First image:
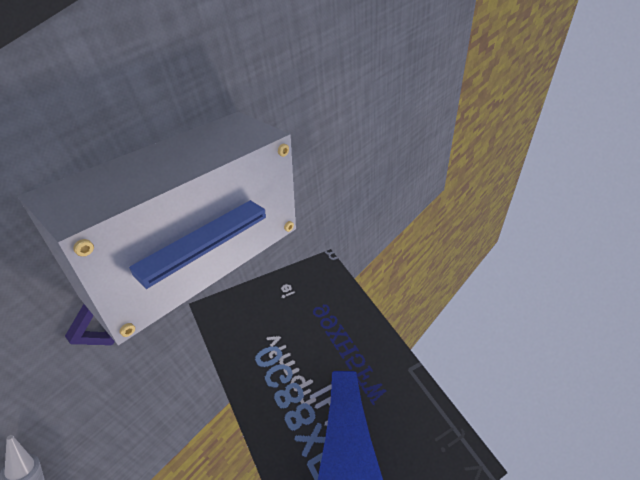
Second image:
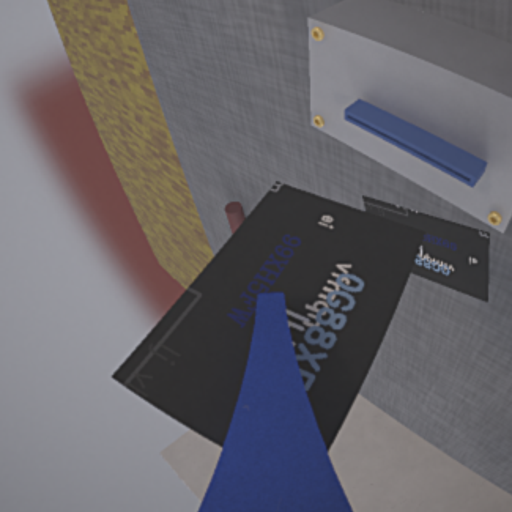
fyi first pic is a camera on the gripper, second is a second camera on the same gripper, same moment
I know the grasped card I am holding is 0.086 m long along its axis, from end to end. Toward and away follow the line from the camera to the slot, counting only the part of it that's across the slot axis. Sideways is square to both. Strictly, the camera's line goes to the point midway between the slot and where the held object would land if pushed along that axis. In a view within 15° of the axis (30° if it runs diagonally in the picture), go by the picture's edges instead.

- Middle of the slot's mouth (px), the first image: x=211, y=245
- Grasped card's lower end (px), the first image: x=265, y=274
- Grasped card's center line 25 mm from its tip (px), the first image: x=298, y=329
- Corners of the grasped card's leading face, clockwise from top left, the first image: x=192, y=301, x=327, y=249, x=327, y=251, x=193, y=303
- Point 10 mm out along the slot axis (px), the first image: x=226, y=257
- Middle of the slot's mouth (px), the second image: x=405, y=146
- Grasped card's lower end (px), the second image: x=348, y=206
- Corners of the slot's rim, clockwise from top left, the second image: x=349, y=115, x=468, y=178, x=467, y=180, x=349, y=118
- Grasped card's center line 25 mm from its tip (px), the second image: x=317, y=258
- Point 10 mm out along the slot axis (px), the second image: x=390, y=160
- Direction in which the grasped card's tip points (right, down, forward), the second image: [0.51, -0.53, 0.68]
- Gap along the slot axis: 32.6 mm
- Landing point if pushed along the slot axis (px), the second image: x=402, y=156
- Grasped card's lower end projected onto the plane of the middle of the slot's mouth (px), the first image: x=210, y=234
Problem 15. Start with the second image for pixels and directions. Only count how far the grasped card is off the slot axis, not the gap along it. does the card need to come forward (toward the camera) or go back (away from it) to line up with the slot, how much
forward, 5.2 mm
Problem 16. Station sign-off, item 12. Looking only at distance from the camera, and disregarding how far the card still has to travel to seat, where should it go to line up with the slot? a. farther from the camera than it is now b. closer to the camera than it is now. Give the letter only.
b
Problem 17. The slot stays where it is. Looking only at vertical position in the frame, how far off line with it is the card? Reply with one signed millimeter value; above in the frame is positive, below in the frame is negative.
-1.8 mm
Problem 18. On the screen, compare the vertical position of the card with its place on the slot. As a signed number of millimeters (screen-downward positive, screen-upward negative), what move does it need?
-1.8 mm
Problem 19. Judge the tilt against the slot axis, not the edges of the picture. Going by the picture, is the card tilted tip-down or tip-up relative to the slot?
tip-up
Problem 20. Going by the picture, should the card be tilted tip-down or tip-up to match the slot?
tip-down
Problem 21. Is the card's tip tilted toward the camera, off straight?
No.
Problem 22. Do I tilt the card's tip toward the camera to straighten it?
Yes.
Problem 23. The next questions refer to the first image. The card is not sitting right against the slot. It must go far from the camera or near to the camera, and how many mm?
Far from the camera, by 4.4 mm.
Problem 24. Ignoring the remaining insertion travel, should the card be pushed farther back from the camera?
Yes.
